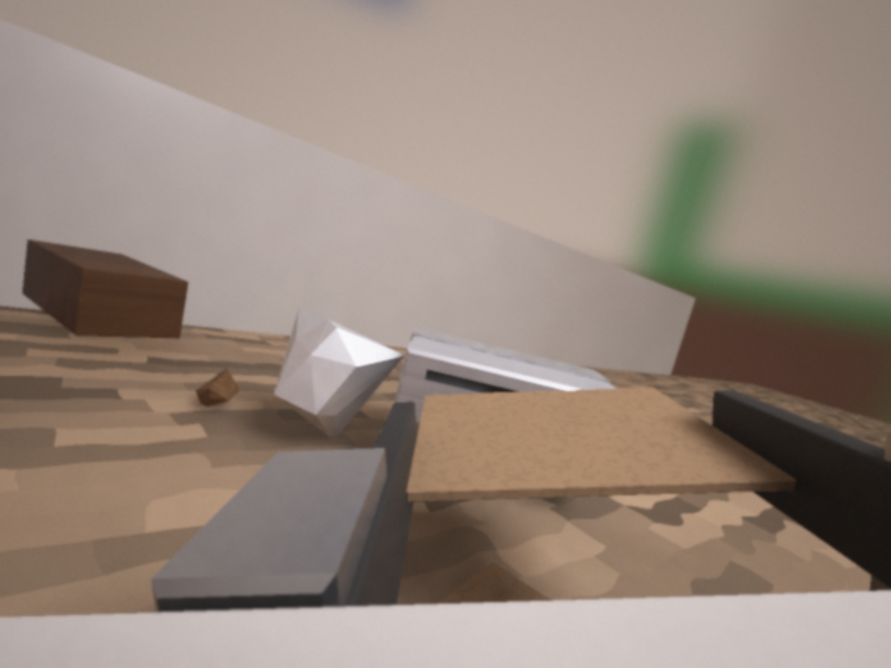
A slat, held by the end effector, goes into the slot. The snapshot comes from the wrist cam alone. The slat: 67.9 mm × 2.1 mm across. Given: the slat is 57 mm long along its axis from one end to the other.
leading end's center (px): x=538, y=394
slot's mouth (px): x=516, y=396
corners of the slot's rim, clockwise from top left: x=427, y=369, x=608, y=412, x=605, y=422, x=424, y=379
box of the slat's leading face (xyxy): [428, 387, 649, 401]
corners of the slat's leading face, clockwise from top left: x=428, y=394, x=649, y=387, x=649, y=393, x=428, y=401
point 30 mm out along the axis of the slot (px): x=531, y=421
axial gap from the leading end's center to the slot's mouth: 3.18 cm
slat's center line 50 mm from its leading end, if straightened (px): x=589, y=460

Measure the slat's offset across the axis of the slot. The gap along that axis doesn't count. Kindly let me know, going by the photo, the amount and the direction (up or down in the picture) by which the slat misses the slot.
Up, 8.9 mm

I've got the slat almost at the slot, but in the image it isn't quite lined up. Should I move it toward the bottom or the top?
bottom

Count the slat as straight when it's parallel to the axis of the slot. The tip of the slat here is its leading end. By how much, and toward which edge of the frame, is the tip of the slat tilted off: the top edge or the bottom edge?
3° toward the top edge

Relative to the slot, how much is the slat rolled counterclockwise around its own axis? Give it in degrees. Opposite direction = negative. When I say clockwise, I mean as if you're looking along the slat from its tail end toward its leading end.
16

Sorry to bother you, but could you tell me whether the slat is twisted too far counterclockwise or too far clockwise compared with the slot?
Counterclockwise
